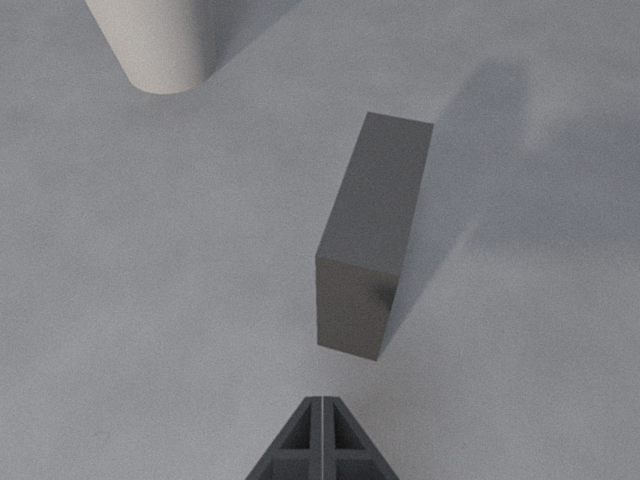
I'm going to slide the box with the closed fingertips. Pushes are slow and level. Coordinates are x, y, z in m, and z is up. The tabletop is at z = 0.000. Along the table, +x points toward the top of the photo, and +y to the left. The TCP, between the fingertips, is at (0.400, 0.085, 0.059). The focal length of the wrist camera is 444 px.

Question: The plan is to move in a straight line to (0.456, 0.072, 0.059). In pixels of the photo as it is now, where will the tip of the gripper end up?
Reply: (362, 237)

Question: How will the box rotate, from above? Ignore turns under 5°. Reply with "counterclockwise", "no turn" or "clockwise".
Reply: no turn

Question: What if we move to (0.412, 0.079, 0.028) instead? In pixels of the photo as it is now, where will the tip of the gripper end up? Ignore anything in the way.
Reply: (340, 409)

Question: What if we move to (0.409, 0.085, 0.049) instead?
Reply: (322, 399)

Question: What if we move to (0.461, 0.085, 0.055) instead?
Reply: (321, 233)

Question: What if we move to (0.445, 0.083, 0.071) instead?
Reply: (329, 245)
